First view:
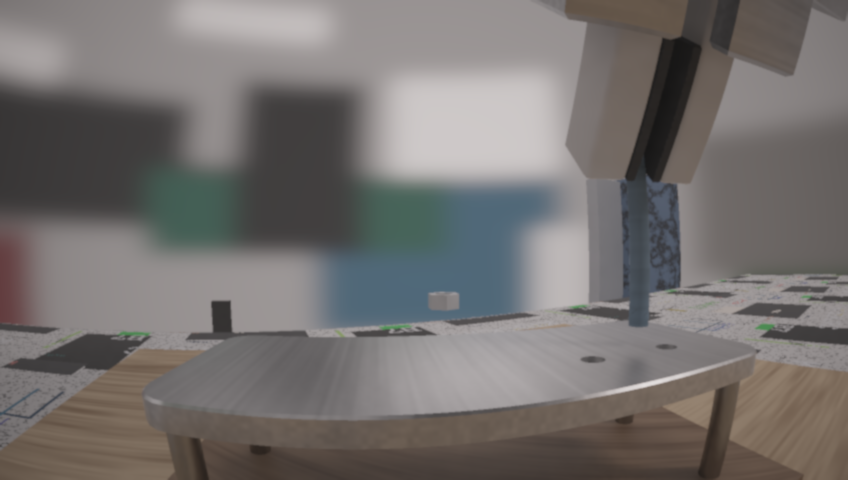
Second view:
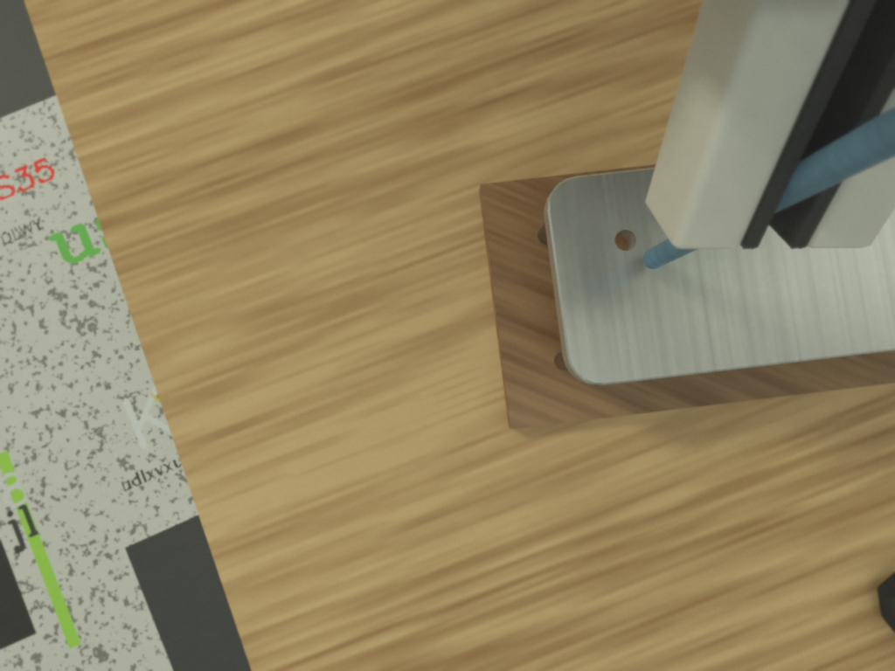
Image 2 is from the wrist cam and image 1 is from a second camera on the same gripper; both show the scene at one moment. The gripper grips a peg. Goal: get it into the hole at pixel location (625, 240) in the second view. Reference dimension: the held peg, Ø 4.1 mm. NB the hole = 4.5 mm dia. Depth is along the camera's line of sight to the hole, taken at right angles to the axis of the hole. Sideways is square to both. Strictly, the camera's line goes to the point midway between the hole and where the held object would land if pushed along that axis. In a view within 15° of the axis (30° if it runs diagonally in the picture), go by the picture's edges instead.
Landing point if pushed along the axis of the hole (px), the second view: (645,263)
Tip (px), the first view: (638,325)
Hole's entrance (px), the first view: (666,346)
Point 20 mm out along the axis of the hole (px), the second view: (668,210)
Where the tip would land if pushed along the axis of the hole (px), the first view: (637,344)
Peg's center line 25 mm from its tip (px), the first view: (637,196)
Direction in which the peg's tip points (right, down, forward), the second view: [-0.01, 0.07, 1.00]
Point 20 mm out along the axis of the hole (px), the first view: (669,240)
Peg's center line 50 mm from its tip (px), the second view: (856,152)
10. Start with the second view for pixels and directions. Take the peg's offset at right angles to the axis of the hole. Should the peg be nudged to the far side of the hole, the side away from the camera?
No
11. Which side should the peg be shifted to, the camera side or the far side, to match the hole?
The camera side, 1 mm.
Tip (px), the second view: (652,259)
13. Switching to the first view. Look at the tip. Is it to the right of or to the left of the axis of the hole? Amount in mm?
Left, 6 mm
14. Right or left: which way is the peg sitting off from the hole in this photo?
left
